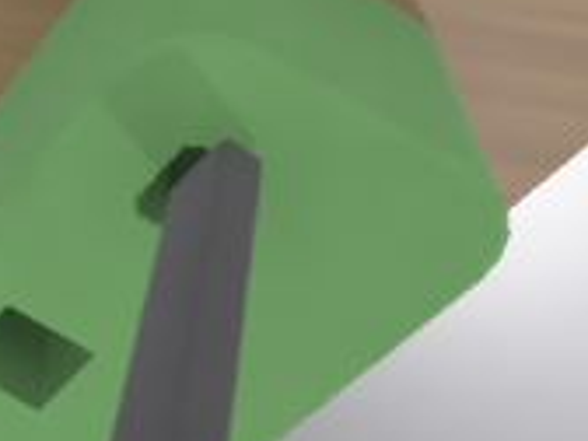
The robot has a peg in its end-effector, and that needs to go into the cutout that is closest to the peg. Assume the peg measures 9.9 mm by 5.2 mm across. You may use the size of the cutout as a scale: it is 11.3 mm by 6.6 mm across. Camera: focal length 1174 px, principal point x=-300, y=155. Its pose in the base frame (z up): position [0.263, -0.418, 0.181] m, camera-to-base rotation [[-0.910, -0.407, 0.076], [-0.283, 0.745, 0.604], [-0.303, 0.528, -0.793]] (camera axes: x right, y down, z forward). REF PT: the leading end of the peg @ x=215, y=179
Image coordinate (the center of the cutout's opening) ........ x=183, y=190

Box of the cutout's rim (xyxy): [128, 141, 242, 237]
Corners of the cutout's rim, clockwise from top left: x=190, y=141, x=242, y=170, x=177, y=237, x=128, y=209
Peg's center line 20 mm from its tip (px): x=197, y=278
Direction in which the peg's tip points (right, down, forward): [0.43, -0.46, 0.78]
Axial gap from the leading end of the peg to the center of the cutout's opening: 0.0021 m
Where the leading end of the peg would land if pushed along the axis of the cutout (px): x=214, y=169
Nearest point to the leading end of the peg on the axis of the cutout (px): x=184, y=200

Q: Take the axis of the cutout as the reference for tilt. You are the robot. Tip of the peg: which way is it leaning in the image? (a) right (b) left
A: a

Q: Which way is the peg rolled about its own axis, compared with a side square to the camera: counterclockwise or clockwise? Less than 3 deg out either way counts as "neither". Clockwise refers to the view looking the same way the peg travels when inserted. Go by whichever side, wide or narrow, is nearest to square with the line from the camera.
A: Clockwise

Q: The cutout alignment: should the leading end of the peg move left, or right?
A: Left

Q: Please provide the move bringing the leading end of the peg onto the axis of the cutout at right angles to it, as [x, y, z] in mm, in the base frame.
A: [1.4, 4.0, 0.0]

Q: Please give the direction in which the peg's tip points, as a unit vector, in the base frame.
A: [-0.14, 0.00, -0.99]

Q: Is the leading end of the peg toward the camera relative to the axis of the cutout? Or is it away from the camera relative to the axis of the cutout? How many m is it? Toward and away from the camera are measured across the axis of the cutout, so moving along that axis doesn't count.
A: 0.0026 m toward

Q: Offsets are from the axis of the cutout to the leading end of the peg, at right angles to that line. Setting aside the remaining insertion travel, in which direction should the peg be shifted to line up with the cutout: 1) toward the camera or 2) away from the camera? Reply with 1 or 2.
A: 2

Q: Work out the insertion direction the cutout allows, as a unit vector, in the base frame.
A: [0.00, 0.00, -1.00]

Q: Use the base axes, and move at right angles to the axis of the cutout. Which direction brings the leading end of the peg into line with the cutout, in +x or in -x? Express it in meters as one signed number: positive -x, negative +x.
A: -0.0014

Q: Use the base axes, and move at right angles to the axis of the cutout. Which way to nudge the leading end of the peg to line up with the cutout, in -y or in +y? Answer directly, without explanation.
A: +y

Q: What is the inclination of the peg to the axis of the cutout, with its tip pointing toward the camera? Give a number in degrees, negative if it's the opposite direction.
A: -5

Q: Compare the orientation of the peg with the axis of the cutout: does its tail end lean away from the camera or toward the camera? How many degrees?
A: 5 deg toward
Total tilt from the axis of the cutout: 8 deg
